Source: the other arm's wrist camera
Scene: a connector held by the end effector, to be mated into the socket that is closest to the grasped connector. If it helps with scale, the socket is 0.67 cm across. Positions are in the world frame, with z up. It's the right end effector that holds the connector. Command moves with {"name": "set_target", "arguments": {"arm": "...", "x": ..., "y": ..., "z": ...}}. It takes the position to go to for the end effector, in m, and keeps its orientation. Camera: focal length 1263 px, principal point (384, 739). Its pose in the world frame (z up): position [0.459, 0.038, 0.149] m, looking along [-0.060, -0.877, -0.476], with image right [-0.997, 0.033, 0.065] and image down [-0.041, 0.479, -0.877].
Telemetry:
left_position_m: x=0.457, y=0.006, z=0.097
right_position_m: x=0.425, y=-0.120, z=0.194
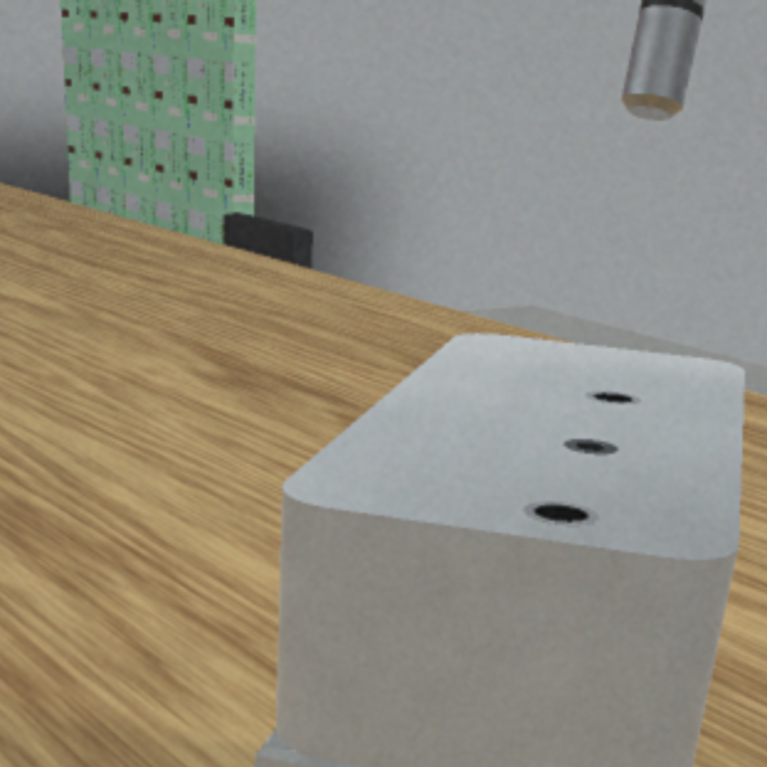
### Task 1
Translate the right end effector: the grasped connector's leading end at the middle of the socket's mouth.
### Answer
{"name": "set_target", "arguments": {"arm": "right", "x": 0.428, "y": -0.123, "z": 0.150}}
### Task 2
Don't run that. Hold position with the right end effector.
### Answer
{"name": "set_target", "arguments": {"arm": "right", "x": 0.425, "y": -0.120, "z": 0.194}}
